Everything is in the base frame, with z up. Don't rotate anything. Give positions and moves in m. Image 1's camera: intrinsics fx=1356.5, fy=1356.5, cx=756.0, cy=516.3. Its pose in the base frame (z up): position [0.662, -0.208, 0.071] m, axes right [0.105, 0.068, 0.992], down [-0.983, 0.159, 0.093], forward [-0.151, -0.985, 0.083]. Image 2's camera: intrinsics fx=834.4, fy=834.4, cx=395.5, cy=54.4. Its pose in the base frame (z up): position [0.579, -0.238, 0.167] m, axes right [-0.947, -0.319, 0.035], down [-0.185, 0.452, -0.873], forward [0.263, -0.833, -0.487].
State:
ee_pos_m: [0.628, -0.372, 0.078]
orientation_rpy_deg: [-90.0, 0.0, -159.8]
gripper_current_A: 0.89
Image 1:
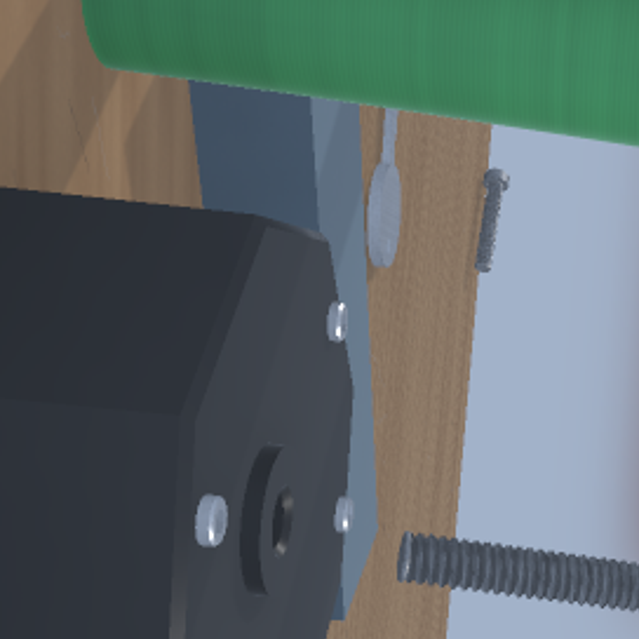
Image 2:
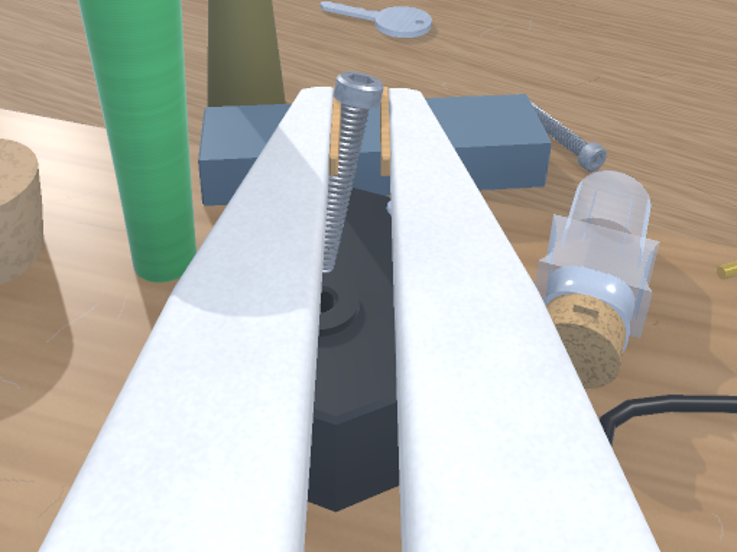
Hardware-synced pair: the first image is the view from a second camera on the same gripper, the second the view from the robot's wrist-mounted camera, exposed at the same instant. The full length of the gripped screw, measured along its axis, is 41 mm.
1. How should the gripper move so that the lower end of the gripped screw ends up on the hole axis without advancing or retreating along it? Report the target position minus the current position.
[0.002, -0.004, 0.000]
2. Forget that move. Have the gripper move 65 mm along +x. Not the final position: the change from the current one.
[0.065, 0.000, 0.000]
